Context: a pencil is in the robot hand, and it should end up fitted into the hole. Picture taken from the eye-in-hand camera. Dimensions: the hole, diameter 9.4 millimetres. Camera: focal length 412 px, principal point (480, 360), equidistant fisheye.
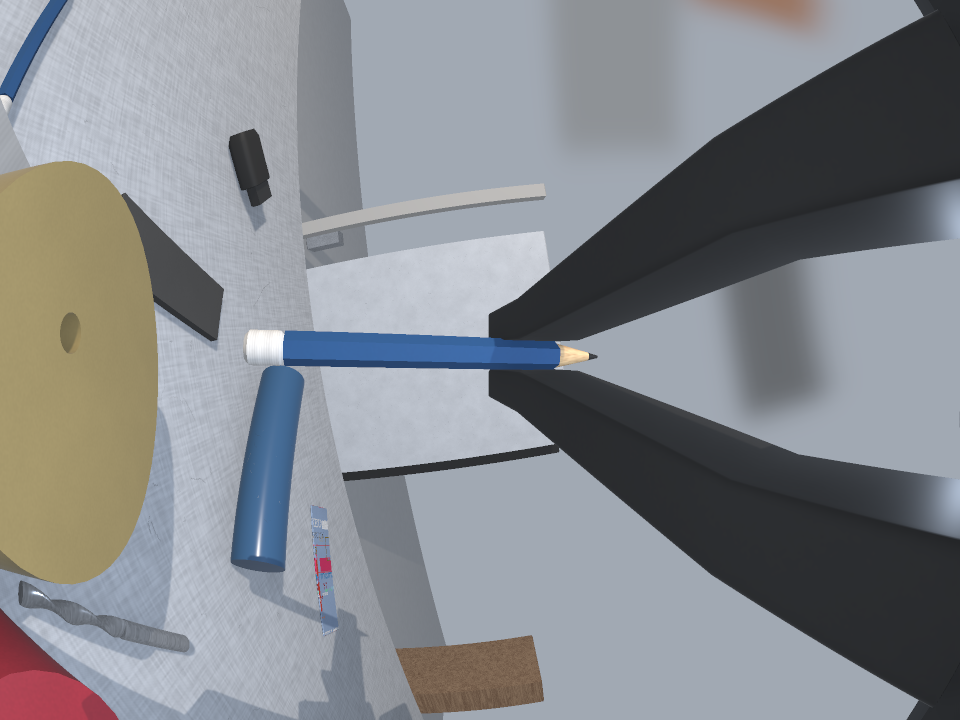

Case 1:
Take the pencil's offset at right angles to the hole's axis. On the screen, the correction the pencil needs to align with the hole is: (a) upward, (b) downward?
(a) upward
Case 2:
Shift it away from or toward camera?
Toward
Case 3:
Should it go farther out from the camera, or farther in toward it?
Farther in toward the camera, 5.8 mm.
